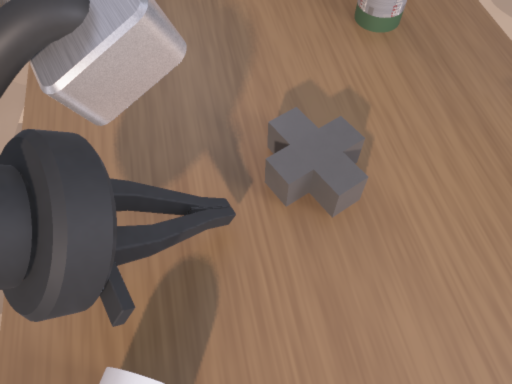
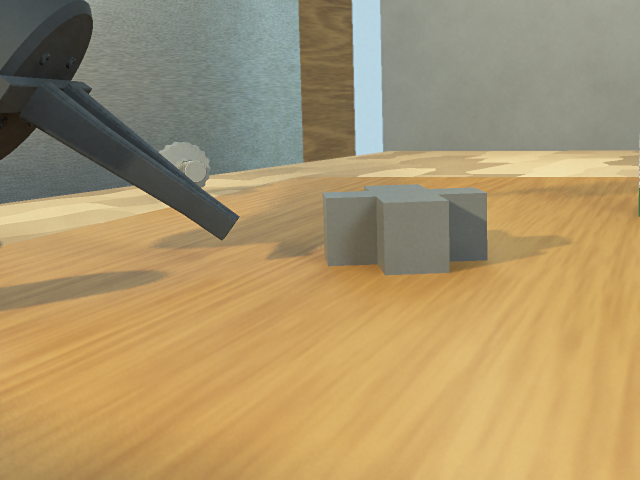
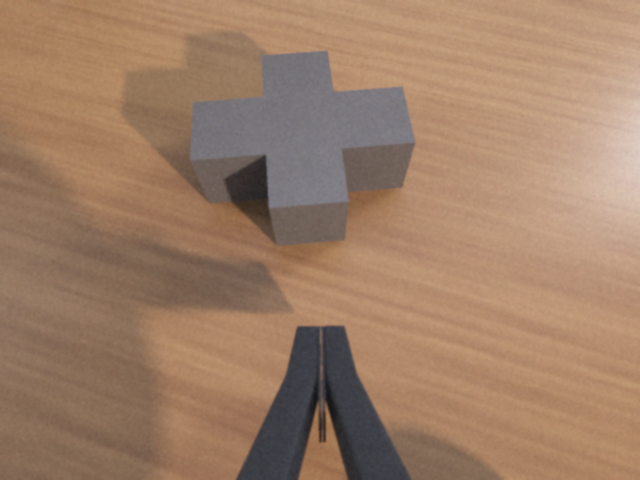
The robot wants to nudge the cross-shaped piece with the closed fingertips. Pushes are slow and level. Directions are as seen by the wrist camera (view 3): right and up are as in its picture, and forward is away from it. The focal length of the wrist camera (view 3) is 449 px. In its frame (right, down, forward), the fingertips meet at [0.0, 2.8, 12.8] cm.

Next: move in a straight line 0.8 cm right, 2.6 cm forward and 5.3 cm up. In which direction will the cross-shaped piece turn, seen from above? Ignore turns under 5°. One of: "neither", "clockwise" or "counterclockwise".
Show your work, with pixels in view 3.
The push goes from [321, 339] to [343, 167].
In view 3, it goes mostly up.
The center of mass is at [302, 147].
The push's line passes right of the center of mass.
Pushing up, right of the center of mass, turns it counterclockwise.
Answer: counterclockwise
